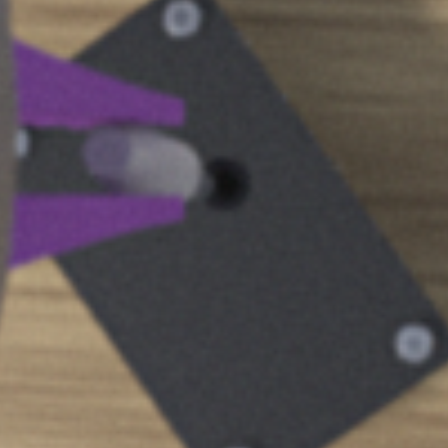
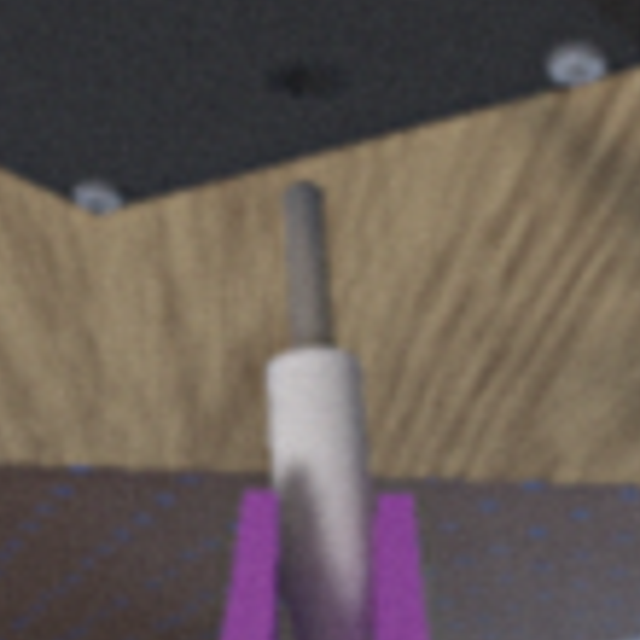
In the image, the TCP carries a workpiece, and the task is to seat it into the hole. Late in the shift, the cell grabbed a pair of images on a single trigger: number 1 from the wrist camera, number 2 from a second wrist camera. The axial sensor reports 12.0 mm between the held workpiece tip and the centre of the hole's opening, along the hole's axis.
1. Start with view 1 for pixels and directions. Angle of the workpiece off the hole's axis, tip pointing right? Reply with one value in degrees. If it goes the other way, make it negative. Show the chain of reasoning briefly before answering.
Tip at [201, 184]
30 mm back along its center line: [142, 164]
If it were straight, that would be at [169, 185]
The difference has a component of 26.5 px left
At about 8.42 px/mm, that's 26.5 / 8.42 = 3.1 mm
Its back end leans asin(3.1 / 30) = 6° that way, so its tip points right
Answer: 6
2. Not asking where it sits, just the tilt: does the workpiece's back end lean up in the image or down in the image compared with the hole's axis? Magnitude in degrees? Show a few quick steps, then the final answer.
Tip at [201, 184]
30 mm back along its center line: [142, 164]
If it were straight, that would be at [169, 185]
The difference has a component of 21.3 px up in the image
At about 8.51 px/mm, that's 21.3 / 8.51 = 2.5 mm
Its back end leans asin(2.5 / 30) = 5° that way, so its tip points down in the image
Answer: up, 5 deg
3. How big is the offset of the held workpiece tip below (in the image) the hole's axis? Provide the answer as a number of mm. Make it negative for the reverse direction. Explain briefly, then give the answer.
Tip at [201, 184], hole at [224, 184]
Gap along the axis ≈ 12.0 mm
Pushed straight in, it lands at [210, 184]
Its miss has a component of 0.2 px down in the image
Scale that way ≈ 6.64 px/mm
Offset = 0.2 / 6.64 = 0.0 mm
Answer: 0.0
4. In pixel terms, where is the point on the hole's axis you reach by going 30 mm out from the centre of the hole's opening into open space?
[198, 185]
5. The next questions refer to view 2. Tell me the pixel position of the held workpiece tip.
[303, 187]
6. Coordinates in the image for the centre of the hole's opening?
[307, 80]
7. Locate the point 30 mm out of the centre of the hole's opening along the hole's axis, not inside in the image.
[298, 381]
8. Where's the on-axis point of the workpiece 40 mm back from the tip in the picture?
[331, 614]
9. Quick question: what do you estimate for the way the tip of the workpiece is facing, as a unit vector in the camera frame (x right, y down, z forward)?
[-0.07, -0.90, 0.42]
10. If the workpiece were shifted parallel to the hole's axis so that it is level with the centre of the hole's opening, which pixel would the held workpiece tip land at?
[306, 71]
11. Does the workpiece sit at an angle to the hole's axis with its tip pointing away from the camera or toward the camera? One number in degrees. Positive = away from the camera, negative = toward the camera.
6
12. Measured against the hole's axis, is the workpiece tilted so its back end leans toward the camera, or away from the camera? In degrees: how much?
toward, 6 deg
